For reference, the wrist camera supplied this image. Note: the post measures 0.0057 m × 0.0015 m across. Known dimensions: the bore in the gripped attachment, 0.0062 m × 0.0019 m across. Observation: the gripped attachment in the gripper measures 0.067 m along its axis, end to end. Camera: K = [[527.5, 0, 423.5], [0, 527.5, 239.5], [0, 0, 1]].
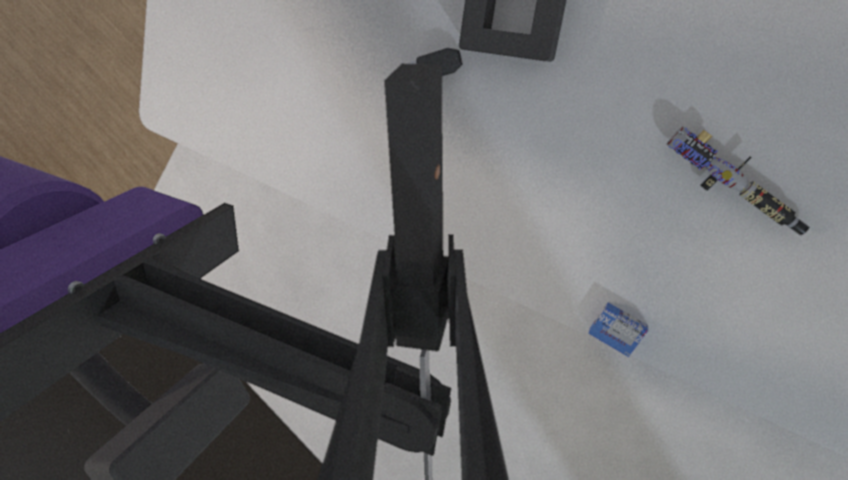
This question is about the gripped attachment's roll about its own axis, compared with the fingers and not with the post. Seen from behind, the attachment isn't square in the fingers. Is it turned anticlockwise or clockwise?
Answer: clockwise
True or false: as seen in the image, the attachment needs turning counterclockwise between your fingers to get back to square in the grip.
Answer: True
